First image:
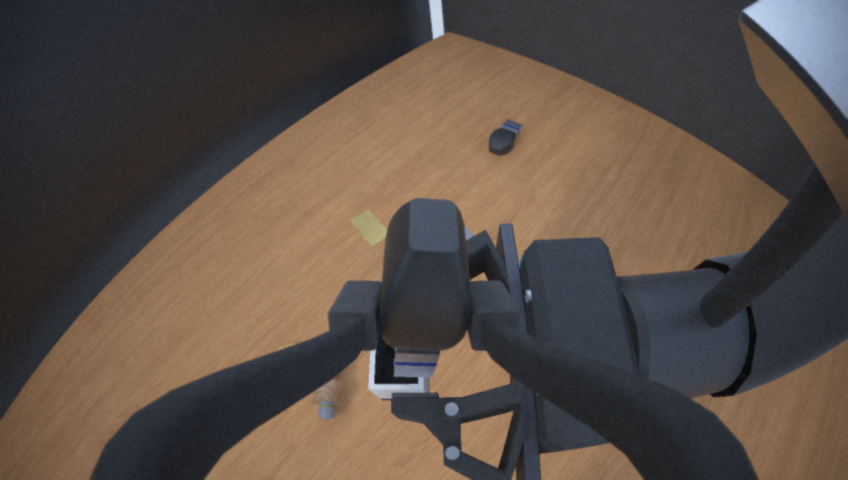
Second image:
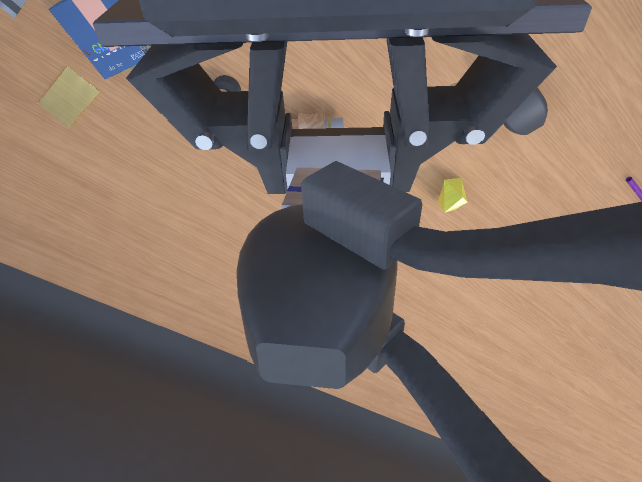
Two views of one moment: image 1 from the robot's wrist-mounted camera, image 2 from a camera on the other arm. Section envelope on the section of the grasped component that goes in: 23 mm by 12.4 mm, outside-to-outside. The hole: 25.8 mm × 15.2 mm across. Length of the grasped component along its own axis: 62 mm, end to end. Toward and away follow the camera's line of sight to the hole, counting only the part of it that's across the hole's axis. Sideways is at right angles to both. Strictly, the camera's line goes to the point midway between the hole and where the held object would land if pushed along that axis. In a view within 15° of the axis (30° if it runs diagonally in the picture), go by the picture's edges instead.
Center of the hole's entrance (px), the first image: (396, 348)
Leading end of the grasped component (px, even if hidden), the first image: (413, 346)
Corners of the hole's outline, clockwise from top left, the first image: (377, 315), (418, 314), (418, 384), (373, 384)
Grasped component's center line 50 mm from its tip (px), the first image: (427, 258)
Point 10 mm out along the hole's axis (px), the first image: (391, 339)
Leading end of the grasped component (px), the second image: (338, 187)
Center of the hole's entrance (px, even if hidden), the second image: (338, 198)
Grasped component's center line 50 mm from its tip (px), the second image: (312, 315)
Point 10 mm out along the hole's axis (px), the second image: (338, 222)
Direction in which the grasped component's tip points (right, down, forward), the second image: [0.13, -0.58, 0.81]
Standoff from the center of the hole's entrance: 2 mm
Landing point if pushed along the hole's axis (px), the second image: (338, 182)
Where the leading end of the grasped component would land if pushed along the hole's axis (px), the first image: (414, 348)

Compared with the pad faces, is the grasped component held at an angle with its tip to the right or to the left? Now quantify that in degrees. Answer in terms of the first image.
Left, 5.2 deg

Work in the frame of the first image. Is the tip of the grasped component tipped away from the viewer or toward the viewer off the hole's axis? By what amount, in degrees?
Toward, 0.9 deg

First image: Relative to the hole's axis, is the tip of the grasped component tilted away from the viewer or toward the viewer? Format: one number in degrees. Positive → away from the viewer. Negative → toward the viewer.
-0.9

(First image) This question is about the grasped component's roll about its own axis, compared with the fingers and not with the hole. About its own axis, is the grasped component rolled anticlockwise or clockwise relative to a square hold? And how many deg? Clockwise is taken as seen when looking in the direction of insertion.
Anticlockwise, 0.2 deg

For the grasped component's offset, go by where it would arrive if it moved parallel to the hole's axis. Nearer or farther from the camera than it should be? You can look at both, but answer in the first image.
nearer

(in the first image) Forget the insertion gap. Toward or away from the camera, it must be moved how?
Away from the camera

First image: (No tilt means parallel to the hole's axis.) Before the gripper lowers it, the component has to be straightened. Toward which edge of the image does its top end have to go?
Left

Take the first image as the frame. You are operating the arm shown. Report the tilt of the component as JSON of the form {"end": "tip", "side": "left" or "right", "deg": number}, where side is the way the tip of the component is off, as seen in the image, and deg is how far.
{"end": "tip", "side": "left", "deg": 12.4}

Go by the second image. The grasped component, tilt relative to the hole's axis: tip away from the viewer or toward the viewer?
Away
